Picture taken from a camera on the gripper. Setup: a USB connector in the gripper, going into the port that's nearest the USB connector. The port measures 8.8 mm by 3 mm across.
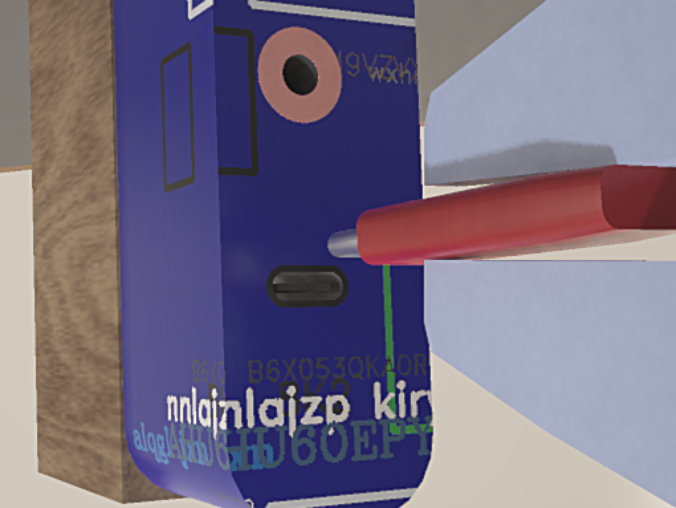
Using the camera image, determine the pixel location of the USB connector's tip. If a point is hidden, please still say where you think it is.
(361, 244)
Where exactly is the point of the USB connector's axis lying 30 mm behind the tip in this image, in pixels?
(592, 207)
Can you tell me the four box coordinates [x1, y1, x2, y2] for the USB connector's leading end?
[326, 232, 395, 257]
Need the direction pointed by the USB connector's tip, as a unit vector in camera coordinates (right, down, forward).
[-0.39, 0.07, 0.92]
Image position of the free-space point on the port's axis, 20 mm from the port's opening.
(425, 273)
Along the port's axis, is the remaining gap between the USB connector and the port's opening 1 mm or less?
No
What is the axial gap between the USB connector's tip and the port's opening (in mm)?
8.1 mm
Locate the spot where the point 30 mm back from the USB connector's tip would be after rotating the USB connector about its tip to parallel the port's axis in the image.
(592, 207)
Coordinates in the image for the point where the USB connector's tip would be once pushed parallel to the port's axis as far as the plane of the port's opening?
(318, 251)
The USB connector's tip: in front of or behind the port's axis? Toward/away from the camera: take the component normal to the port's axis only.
Behind
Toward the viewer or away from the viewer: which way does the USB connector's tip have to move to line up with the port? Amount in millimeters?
Toward, 1.9 mm
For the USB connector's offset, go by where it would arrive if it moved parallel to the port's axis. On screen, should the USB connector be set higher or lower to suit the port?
lower
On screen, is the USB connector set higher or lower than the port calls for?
higher
